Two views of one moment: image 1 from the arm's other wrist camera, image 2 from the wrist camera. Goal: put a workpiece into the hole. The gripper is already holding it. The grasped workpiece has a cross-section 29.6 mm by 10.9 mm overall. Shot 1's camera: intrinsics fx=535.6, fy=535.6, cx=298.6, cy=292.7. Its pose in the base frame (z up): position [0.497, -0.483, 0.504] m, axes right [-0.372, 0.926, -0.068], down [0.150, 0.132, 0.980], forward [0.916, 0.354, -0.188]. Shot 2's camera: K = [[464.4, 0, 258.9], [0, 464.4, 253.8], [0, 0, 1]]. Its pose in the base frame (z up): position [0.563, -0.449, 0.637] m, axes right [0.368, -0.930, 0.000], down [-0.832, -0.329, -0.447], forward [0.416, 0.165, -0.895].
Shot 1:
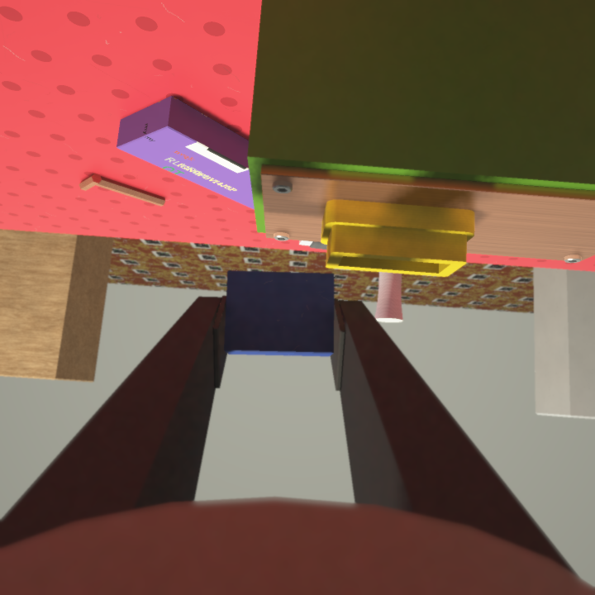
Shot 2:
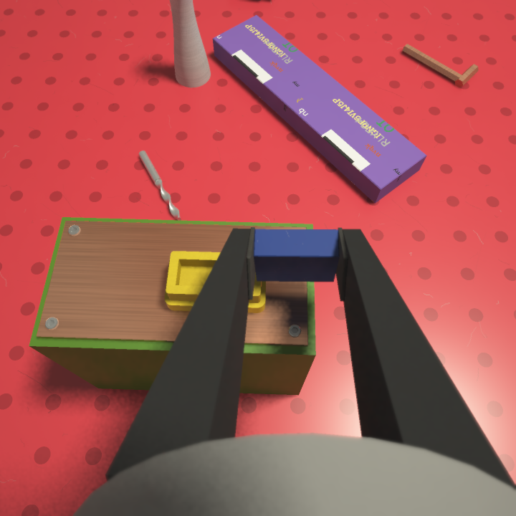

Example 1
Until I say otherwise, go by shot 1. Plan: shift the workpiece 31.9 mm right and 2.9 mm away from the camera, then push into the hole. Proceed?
Not yet. Tilt the workpiece's back end 3 degrees left, pivoting on its leading end. Then make that move, and slide it straight in.
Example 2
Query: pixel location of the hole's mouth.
x=392, y=265
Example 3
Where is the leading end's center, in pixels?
x=281, y=275
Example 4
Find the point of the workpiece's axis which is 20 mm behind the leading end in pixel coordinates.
x=279, y=345
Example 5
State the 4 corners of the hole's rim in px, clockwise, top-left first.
x=342, y=256, x=450, y=264, x=438, y=273, x=338, y=265
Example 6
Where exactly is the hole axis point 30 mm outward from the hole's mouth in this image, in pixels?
x=388, y=369
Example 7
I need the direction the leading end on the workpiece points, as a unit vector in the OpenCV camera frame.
[0.02, -0.98, 0.19]
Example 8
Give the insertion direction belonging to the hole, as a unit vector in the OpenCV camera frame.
[0.07, -0.98, 0.19]
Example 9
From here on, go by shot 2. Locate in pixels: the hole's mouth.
x=214, y=273
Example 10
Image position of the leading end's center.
x=295, y=269
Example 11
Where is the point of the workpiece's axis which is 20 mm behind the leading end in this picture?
x=296, y=245
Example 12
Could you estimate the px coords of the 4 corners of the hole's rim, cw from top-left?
x=178, y=259, x=252, y=261, x=251, y=287, x=175, y=285
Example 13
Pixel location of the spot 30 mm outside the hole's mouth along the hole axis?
x=207, y=237
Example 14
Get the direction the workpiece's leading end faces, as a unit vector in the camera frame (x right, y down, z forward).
[0.05, 0.45, 0.89]
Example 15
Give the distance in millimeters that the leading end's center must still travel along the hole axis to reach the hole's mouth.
5.6 mm
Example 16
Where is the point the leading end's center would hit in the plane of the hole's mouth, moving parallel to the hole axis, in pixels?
x=294, y=275
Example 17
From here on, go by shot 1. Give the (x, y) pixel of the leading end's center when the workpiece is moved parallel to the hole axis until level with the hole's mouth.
x=282, y=256
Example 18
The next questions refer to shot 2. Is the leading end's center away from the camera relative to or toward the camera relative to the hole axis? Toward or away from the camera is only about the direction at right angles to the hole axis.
toward
